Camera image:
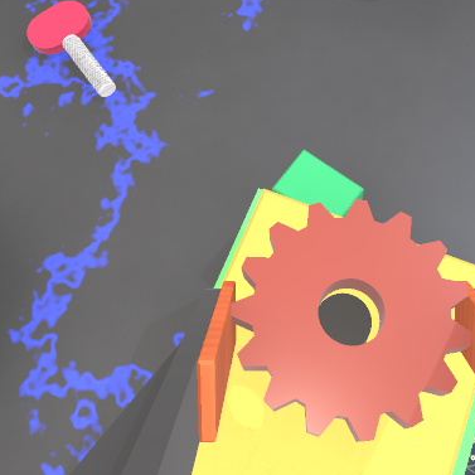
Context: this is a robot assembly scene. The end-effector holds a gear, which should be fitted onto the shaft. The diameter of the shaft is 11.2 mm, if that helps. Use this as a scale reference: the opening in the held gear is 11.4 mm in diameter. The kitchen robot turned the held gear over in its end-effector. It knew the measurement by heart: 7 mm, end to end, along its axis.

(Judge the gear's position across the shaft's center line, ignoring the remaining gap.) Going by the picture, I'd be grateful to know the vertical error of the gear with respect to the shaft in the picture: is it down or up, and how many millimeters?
Down, 1 mm

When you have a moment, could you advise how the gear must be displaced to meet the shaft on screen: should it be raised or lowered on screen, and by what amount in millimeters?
Raised, 1 mm

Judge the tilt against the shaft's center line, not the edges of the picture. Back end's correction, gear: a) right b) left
b
